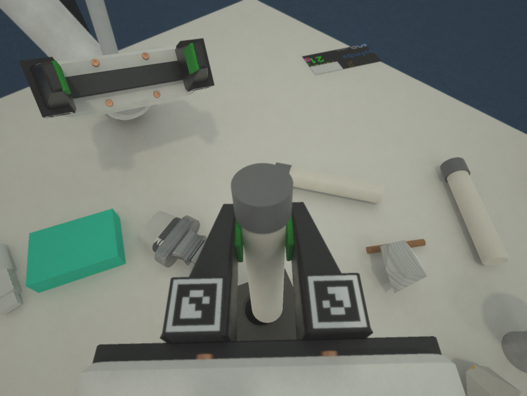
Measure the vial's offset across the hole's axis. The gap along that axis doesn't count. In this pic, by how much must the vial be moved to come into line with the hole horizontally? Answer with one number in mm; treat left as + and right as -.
+4 mm
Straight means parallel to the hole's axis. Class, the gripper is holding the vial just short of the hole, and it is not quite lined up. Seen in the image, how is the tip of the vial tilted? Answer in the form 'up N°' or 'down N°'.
down 8°
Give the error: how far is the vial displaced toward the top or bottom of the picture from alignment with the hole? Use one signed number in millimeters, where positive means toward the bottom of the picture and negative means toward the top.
+2 mm
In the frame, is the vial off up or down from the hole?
down
